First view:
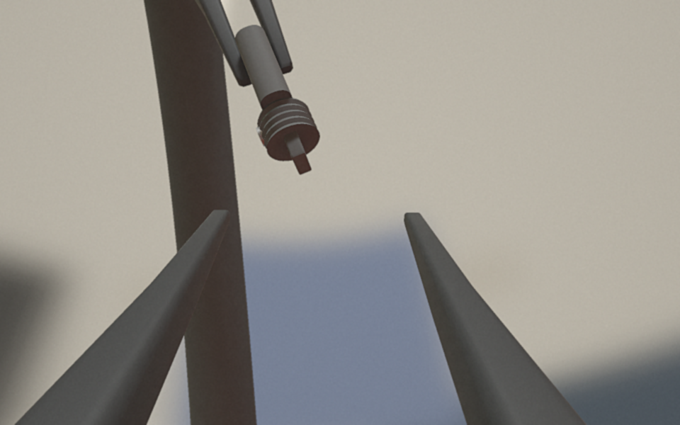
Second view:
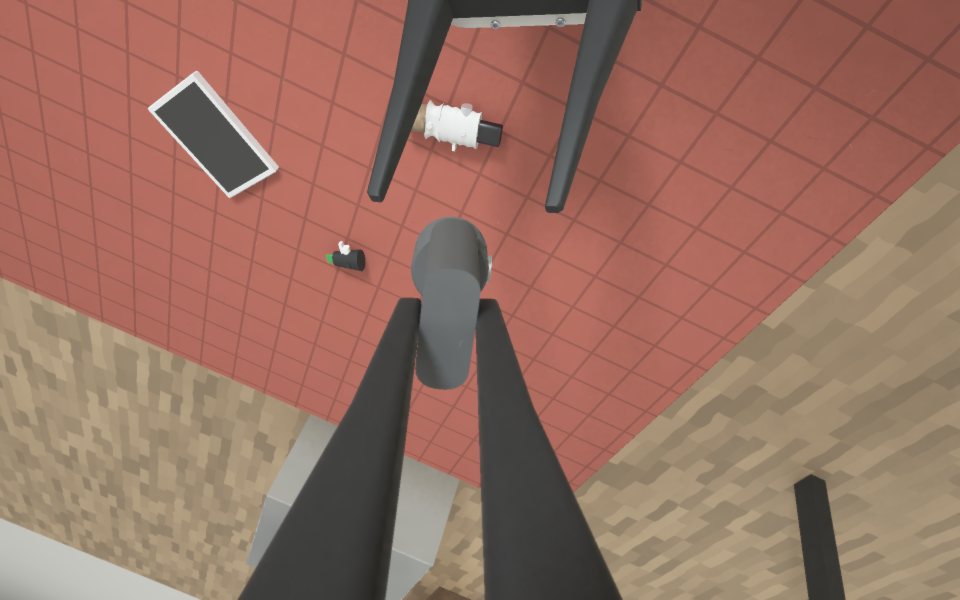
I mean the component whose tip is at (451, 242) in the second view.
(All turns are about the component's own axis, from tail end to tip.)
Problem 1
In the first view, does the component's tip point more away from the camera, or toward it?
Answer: Toward
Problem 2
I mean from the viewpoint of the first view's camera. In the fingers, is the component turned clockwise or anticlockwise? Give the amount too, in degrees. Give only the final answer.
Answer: Anticlockwise, 6°
